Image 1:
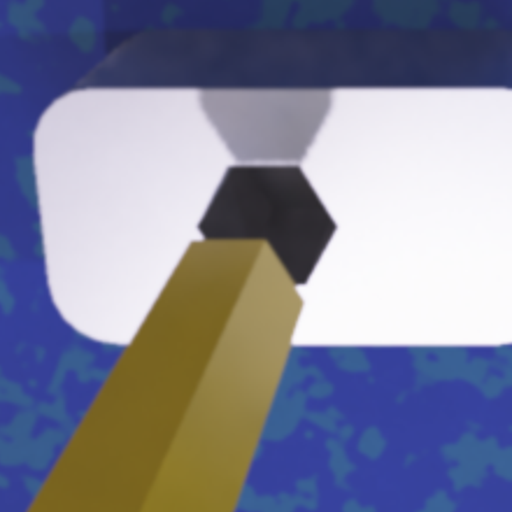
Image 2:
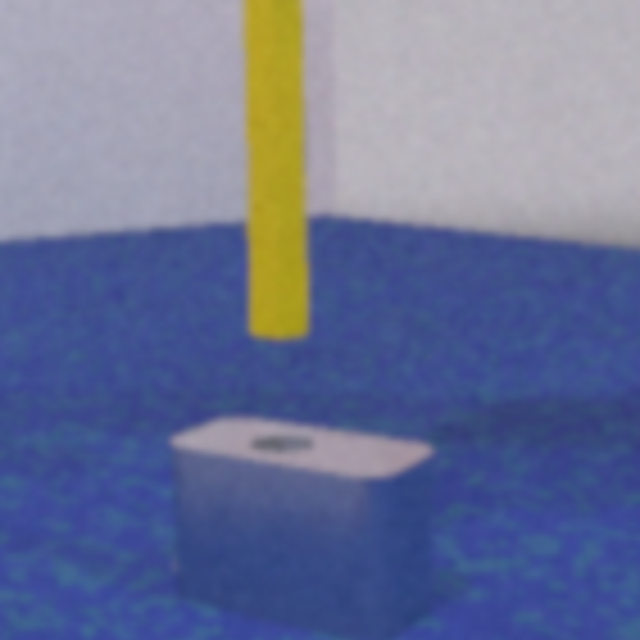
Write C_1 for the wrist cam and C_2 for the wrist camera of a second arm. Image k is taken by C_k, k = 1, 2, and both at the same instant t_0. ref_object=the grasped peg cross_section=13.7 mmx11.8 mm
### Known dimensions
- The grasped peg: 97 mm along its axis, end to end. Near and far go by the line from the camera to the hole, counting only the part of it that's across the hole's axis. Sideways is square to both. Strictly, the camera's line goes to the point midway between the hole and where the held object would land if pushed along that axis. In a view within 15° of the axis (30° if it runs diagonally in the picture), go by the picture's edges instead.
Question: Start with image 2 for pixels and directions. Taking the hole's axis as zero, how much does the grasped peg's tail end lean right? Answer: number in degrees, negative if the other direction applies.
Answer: 0

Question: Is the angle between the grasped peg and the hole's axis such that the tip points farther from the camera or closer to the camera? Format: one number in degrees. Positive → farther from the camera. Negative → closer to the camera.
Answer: 0

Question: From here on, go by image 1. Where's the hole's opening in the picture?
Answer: (267, 227)

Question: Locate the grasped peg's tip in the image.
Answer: (233, 298)

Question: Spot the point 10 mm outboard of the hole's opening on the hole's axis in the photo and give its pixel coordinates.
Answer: (254, 255)

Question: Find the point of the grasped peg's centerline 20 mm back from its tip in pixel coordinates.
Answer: (197, 376)

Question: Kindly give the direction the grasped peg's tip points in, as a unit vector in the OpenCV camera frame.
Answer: [0.00, -0.41, 0.91]

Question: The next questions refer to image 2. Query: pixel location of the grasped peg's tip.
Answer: (280, 335)

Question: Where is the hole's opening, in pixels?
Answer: (282, 443)

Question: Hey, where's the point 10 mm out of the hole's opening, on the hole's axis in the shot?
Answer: (281, 398)

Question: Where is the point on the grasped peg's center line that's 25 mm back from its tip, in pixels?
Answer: (277, 217)

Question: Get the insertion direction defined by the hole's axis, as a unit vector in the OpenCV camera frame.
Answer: [0.03, 0.97, 0.22]

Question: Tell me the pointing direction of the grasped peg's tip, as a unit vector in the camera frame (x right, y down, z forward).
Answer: [0.03, 0.97, 0.22]

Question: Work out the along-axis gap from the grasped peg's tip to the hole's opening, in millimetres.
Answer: 24

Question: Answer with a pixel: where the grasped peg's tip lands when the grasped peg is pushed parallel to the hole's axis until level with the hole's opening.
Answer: (282, 443)

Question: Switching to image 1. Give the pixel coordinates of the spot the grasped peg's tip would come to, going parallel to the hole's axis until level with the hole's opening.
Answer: (267, 227)
